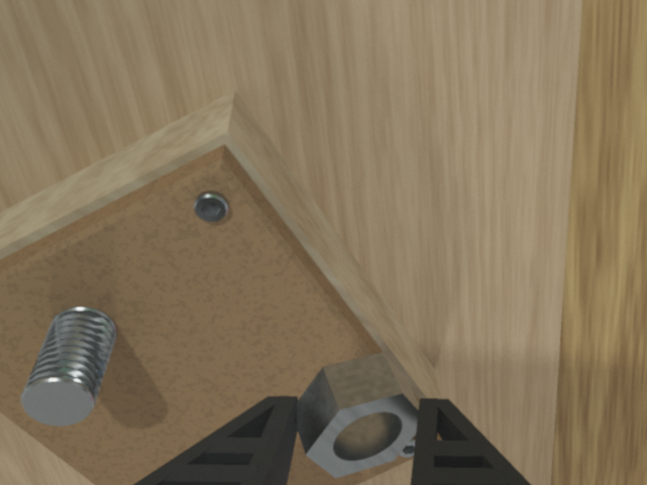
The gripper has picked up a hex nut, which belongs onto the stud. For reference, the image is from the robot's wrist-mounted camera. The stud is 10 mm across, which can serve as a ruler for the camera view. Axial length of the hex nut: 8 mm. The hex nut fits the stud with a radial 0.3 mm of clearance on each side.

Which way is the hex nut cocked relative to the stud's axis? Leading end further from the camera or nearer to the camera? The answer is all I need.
Nearer

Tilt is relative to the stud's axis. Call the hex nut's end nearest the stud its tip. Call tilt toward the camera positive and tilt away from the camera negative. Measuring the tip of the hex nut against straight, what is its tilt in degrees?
+3.6°

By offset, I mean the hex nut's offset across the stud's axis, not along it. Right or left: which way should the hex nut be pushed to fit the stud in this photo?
It should be pushed to the left.

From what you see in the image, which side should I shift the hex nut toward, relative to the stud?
The left

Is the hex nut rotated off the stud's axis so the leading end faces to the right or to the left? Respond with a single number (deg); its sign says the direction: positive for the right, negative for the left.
-15.8

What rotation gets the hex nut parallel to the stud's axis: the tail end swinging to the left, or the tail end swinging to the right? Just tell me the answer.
Left

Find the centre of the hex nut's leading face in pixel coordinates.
(350, 393)

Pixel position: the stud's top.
(57, 404)

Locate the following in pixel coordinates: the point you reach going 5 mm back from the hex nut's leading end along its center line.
(360, 418)

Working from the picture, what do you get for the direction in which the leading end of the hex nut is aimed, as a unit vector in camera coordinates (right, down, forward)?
[-0.43, -0.60, 0.68]

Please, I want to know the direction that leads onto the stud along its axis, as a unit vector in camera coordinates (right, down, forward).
[-0.20, -0.53, 0.82]

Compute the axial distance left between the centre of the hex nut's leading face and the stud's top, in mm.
3.6 mm

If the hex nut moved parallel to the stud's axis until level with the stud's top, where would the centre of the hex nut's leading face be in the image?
(349, 376)

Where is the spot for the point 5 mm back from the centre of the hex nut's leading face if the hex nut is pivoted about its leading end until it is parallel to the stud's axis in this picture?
(352, 417)

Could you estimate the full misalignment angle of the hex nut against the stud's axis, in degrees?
16.2 degrees
